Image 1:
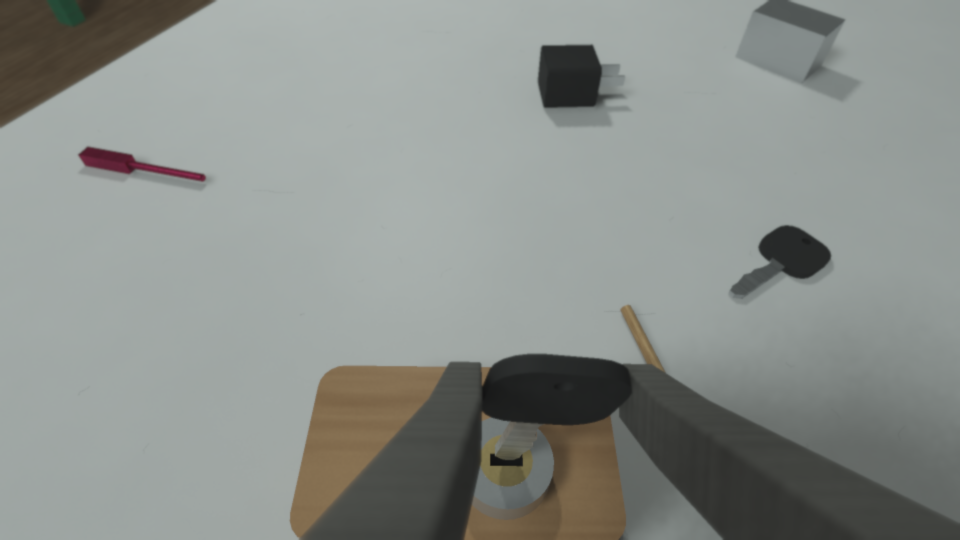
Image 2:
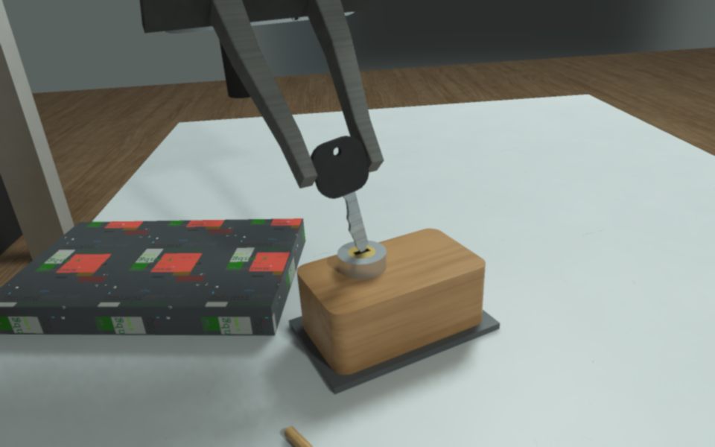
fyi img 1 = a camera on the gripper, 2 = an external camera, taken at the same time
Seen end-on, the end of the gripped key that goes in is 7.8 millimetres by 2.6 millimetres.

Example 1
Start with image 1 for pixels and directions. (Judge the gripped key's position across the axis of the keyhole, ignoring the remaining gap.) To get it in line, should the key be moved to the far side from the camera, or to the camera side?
To the camera side, 0.8 mm.
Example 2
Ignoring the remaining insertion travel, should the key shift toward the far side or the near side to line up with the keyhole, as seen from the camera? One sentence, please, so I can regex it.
It should shift toward the near side.
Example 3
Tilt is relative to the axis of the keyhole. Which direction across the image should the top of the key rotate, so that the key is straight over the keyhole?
Left
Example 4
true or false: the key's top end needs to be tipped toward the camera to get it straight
false
